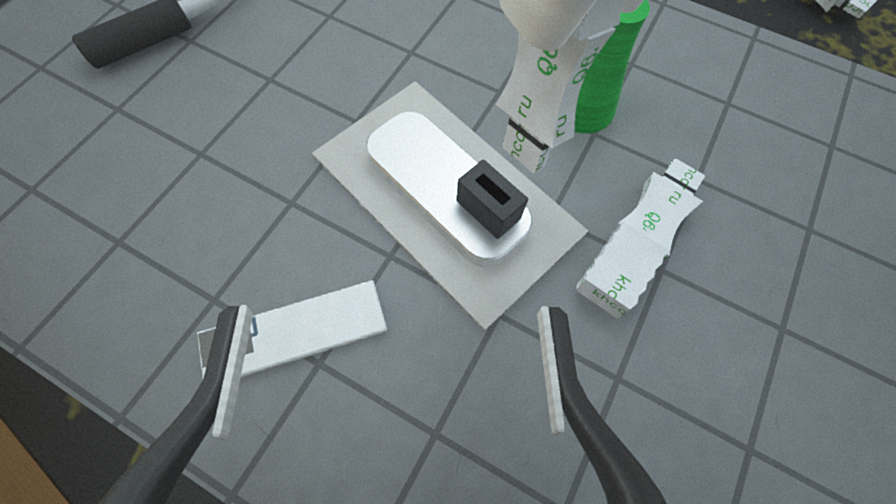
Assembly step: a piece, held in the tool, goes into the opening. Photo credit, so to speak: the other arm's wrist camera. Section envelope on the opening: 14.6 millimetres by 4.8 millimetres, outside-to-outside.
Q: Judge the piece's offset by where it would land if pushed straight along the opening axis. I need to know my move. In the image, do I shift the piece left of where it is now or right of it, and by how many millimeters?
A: Left of it, 7 mm
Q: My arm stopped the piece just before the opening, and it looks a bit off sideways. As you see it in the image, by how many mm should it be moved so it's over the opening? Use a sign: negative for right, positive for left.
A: +7 mm
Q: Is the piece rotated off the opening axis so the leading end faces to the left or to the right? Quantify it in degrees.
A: 0°
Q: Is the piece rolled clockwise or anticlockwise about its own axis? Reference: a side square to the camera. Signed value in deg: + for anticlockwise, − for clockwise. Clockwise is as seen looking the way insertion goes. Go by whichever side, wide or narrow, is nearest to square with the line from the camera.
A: -34
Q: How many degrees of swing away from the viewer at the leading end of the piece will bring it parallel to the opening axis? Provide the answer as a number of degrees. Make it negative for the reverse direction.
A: 14
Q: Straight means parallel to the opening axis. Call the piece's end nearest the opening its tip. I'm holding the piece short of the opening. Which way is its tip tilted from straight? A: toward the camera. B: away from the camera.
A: A
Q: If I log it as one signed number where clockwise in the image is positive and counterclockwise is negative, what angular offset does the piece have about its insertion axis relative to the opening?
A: 5°
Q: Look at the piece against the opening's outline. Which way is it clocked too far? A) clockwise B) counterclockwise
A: A
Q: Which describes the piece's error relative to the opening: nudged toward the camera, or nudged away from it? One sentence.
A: It's nudged toward the camera.
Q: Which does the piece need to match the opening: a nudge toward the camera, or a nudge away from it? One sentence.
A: It needs a nudge away from the camera.
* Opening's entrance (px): (492, 189)
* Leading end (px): (522, 158)
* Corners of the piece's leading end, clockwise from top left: (502, 148), (512, 143), (543, 168), (533, 173)
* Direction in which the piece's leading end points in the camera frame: [-0.09, 0.59, 0.80]
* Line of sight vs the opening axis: 31°
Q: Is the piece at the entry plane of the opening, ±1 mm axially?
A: No
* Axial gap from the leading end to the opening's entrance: 28 mm
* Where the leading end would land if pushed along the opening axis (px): (509, 203)
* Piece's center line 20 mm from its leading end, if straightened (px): (535, 114)
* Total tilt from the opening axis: 14°
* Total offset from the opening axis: 8 mm
